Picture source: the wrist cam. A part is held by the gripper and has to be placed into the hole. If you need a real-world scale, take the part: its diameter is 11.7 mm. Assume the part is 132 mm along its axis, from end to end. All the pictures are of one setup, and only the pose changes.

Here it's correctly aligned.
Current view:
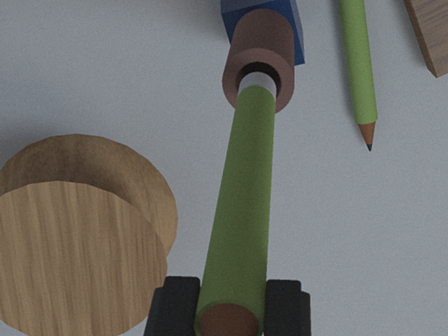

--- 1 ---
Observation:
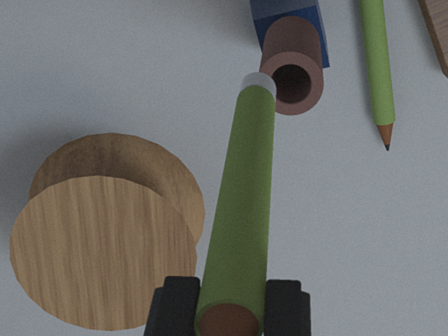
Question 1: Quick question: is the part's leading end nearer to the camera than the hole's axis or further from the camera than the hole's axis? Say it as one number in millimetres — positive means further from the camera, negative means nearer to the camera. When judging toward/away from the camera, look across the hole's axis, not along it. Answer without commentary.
-5
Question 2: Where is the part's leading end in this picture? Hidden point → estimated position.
(257, 88)
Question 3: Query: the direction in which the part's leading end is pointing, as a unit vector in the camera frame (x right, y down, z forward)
[-0.01, -0.49, 0.87]

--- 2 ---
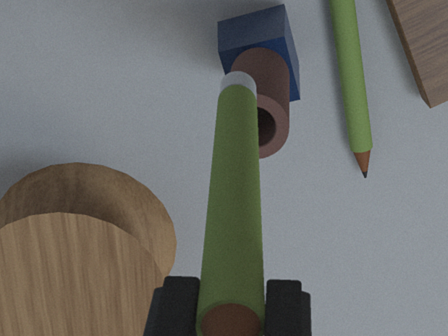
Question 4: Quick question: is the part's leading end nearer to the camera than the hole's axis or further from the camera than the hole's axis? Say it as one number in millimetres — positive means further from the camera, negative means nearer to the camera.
-14
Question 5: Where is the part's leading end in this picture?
(237, 87)
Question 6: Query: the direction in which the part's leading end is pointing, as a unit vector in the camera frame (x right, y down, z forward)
[-0.07, -0.49, 0.87]

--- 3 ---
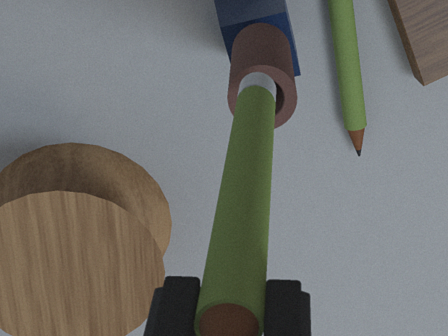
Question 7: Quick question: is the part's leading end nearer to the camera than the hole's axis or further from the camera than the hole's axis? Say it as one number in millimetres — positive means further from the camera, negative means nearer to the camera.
-7
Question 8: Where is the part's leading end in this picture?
(257, 88)
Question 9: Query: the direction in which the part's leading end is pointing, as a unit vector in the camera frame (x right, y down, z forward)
[-0.01, -0.49, 0.87]

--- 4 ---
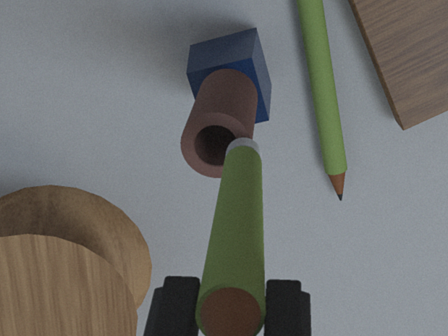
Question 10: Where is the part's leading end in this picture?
(243, 154)
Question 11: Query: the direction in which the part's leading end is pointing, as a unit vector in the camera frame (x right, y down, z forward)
[-0.06, -0.29, 0.95]

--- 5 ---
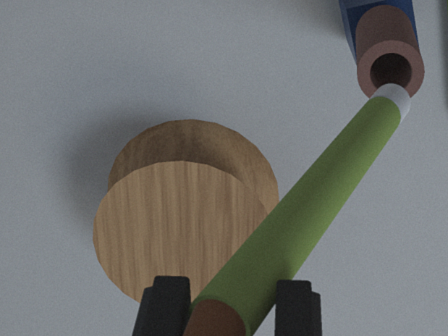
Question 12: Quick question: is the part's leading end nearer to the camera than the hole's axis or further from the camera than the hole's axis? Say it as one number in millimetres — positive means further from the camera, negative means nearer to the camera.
-2
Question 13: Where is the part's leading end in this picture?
(392, 100)
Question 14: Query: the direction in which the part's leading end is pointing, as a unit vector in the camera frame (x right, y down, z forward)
[0.37, -0.44, 0.81]
